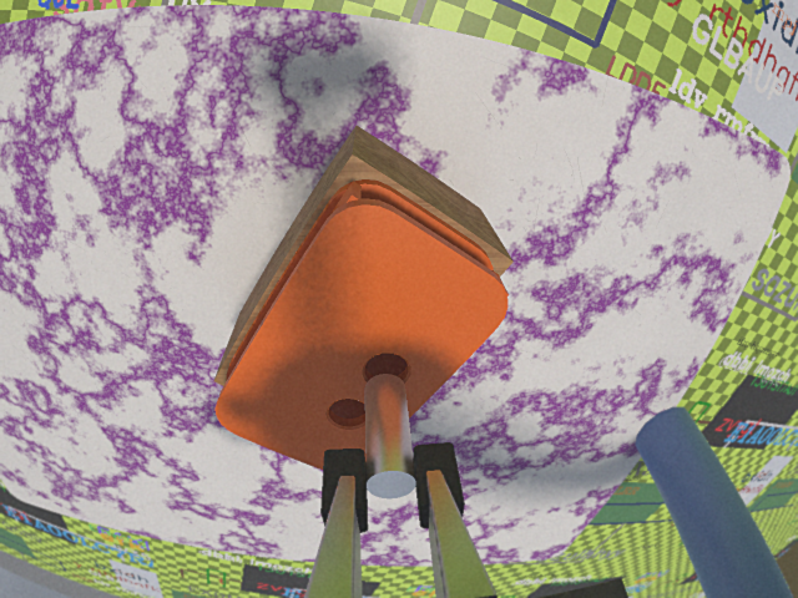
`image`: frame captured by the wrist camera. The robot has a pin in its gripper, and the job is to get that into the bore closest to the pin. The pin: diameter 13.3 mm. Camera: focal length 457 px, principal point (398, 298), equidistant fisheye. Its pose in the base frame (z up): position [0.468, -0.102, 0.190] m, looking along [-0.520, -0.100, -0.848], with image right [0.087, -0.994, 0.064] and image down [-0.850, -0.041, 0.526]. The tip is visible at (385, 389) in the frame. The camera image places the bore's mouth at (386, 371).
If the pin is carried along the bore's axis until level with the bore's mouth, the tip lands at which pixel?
(384, 380)
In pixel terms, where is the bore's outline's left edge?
(364, 373)
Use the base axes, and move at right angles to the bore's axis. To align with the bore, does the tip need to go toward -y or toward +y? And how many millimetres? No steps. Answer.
0.4 mm -y
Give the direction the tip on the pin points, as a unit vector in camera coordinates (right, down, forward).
[-0.06, -0.53, 0.85]
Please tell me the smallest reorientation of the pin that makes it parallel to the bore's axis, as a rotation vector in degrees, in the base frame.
[0, 0, 0]
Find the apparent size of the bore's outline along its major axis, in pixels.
44
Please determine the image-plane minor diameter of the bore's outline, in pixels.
33
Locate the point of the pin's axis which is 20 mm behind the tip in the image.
(387, 434)
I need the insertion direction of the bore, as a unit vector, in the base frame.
[0.00, 0.00, -1.00]
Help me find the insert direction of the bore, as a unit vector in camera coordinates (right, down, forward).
[-0.06, -0.53, 0.85]
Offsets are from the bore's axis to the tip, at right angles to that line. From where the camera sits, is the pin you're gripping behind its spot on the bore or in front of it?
Behind
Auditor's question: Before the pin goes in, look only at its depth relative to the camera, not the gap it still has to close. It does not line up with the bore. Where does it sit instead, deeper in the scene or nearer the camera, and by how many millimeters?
Deeper in the scene, 3.8 mm
